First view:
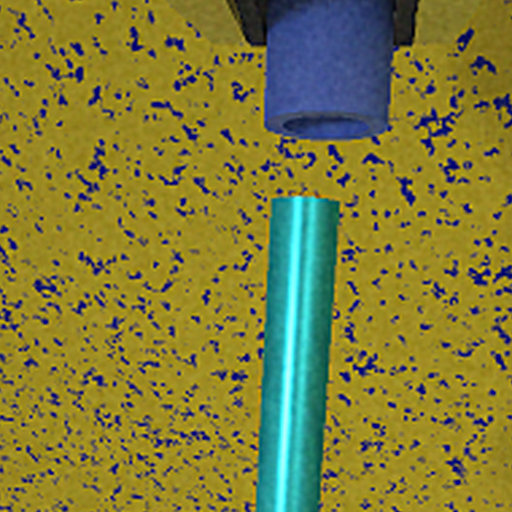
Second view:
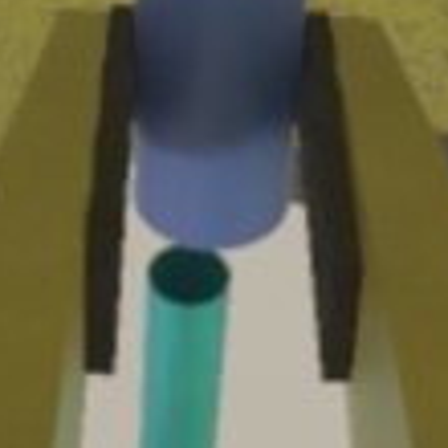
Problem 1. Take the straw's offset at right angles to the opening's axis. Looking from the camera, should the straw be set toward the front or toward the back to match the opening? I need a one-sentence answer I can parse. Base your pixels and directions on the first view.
It should be set toward the back.
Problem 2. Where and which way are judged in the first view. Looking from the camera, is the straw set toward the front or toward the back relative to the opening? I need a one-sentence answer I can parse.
It is set toward the front.
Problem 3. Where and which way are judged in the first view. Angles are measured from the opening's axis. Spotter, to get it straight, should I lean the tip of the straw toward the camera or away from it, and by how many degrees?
Away from the camera, 2.8°
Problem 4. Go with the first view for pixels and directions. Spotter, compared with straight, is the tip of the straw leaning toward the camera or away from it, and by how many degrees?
Toward the camera, 2.8°
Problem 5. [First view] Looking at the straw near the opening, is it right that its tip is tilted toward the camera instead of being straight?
Yes
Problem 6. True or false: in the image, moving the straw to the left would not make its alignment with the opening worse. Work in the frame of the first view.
False
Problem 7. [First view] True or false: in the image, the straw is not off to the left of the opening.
False
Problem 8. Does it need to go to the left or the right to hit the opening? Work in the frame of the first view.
right
